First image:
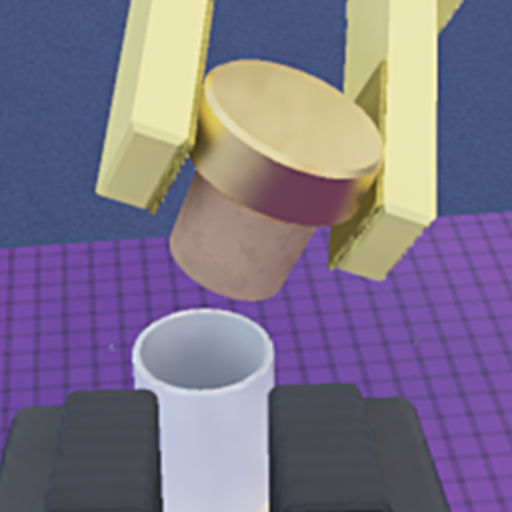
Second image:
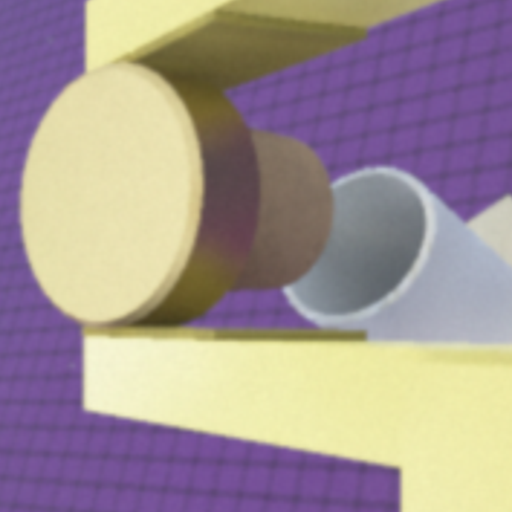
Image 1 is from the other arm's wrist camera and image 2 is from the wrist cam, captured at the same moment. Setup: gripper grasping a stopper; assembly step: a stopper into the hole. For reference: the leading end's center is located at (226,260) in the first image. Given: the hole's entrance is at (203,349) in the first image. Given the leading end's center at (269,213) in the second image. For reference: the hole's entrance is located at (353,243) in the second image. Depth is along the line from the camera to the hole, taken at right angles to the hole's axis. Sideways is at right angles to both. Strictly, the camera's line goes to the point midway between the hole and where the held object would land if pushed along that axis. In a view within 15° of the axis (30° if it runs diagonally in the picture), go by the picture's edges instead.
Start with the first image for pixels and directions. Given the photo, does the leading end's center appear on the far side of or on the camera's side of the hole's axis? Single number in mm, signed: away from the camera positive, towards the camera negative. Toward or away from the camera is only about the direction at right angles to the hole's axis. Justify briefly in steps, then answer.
The first image: leading end at (226,260), hole at (203,349)
The second image: leading end at (269,213), hole at (353,243)
Let g be the gap along the axis, d the offset away from the first image's camera, and s the offset to the right in the first image
s ≈ 5.0 mm
In the first image it looks 16.7 mm out along the axis: 0.79 g + 0.62 d - 0.01 s = 16.7
In the second image it looks 12.1 mm out along the axis: 0.68 g - 0.61 d - 0.41 s = 12.1
Solving: g = 21.0 mm, d = 0.2 mm
Final answer: 0.2
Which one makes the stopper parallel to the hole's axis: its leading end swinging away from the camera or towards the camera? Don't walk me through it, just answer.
towards
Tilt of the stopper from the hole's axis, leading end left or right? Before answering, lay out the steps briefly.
Leading end at (226,260)
30 mm back along its center line: (289,130)
If it were straight, that would be at (223,119)
The difference has a component of 65.8 px right
At about 5.69 px/mm, that's 65.8 / 5.69 = 11.6 mm
Its tail end leans asin(11.6 / 30) = 23° that way, so its leading end points left
Final answer: left
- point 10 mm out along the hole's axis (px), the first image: (201,309)
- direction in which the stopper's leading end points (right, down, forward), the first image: [-0.35, 0.74, 0.58]
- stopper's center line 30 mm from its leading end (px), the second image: (120,198)
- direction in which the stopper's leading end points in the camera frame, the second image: [0.79, 0.01, 0.62]
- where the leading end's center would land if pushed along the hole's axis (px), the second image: (346,272)
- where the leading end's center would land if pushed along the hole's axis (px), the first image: (228,348)
